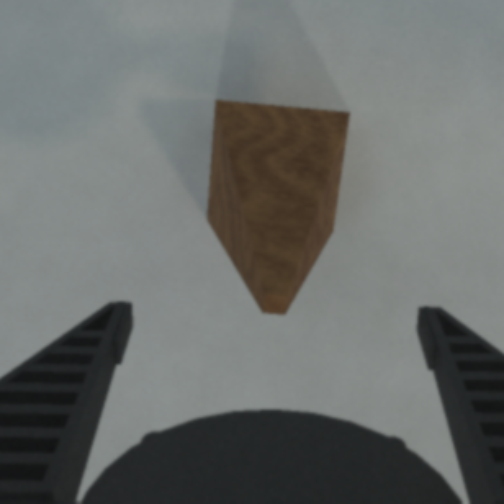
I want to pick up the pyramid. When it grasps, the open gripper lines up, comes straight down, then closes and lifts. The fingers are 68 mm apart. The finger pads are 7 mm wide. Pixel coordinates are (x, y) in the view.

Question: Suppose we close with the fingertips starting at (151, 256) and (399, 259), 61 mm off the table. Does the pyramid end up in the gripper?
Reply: Yes.
